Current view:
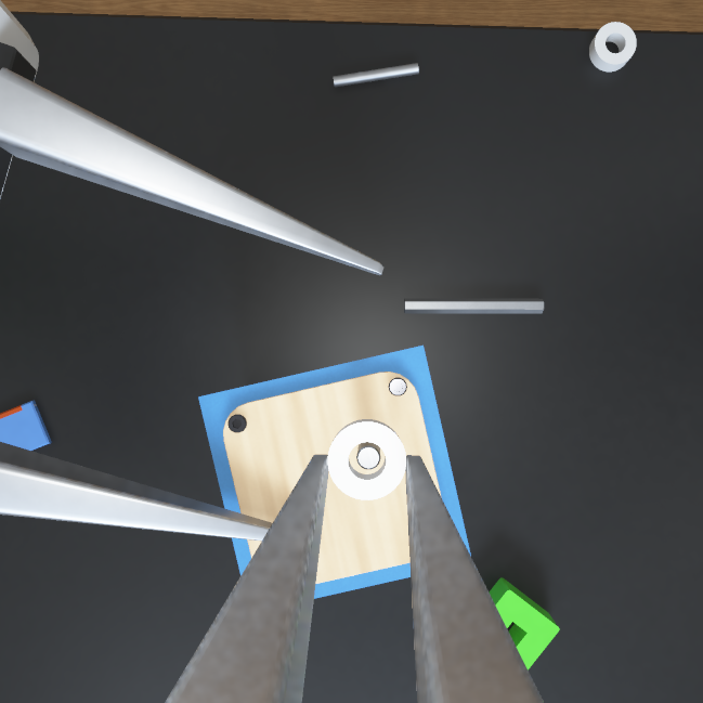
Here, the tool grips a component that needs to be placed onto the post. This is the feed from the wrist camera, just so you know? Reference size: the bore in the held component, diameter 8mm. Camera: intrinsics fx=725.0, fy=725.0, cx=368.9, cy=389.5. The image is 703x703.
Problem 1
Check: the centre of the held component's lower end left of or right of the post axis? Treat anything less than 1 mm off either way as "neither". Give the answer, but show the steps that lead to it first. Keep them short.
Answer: Leading end at (366, 456), post at (368, 457)
Gap along the axis ≈ 37.0 mm
Pushed straight on, it lands at (368, 439)
Its miss has a component of 0.4 px left
Scale that way ≈ 3.68 px/mm
Offset = 0.4 / 3.68 = 0.1 mm
Answer: neither
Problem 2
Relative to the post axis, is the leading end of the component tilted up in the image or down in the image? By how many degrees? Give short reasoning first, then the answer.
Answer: Leading end at (366, 456)
10 mm back along its center line: (367, 462)
If it were straight, that would be at (366, 462)
The difference has a component of 0.0 px up in the image
At about 4.81 px/mm, that's 0.0 / 4.81 = 0.0 mm
Its rear end leans asin(0.0 / 10) = 0° that way
Answer: 0 degrees
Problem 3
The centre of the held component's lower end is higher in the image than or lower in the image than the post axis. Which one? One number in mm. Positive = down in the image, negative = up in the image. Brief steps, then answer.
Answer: Leading end at (366, 456), post at (368, 457)
Gap along the axis ≈ 37.0 mm
Pushed straight on, it lands at (368, 439)
Its miss has a component of 18.9 px up in the image
Scale that way ≈ 3.66 px/mm
Offset = 18.9 / 3.66 = 5.2 mm
Answer: -5.2
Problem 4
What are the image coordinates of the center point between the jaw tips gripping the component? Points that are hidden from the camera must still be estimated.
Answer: (367, 463)
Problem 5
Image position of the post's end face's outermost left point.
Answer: (358, 457)
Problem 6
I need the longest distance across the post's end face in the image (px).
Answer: 21
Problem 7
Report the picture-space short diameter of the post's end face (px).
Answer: 21
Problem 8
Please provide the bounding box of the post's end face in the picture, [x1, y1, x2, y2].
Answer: [358, 447, 378, 468]
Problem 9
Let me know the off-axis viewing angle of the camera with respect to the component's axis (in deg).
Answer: 7
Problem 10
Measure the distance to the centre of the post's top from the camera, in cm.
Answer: 19.8 cm
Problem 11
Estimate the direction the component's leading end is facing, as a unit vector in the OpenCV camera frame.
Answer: [-0.01, -0.04, 1.00]
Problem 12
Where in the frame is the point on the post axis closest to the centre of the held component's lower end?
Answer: (367, 479)
